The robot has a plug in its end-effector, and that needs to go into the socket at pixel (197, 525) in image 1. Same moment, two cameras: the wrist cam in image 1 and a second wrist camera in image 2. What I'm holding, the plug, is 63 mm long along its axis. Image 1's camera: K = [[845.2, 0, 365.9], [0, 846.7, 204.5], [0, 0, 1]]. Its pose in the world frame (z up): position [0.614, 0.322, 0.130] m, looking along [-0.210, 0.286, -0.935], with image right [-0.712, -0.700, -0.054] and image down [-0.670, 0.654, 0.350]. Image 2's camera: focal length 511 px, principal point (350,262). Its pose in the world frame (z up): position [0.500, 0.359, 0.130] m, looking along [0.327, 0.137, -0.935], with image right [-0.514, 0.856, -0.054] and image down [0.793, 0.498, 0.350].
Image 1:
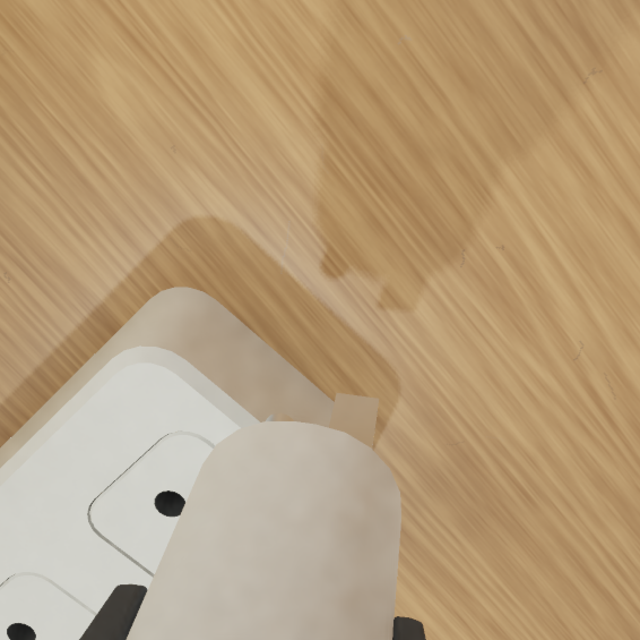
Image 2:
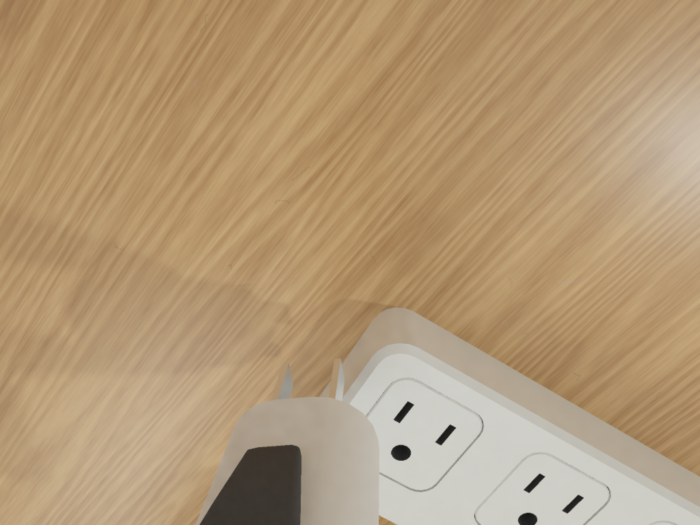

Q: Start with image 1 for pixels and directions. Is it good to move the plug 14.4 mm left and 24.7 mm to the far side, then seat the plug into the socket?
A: Not yet. Tilt the plug's rear end 2° right, pivoting on its tip. Turn it 39° clockwise, as seen from its rear end. Then make that move, and slide it straight in.
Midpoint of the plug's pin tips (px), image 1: (319,430)
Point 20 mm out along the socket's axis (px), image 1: (163,627)
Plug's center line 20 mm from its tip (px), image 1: (297,521)
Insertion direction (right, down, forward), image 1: [0.05, -0.35, 0.94]
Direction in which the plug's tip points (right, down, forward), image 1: [0.09, -0.34, 0.94]
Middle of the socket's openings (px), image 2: (413,437)
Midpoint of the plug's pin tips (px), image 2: (317,388)
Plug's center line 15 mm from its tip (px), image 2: (309,430)
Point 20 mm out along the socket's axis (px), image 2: (419,498)
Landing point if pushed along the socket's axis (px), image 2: (318,384)
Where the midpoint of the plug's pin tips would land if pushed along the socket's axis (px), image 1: (320,424)
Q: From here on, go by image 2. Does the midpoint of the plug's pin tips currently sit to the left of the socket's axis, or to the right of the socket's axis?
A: Left
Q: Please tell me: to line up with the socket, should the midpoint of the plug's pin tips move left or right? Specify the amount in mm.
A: Right, 24.6 mm
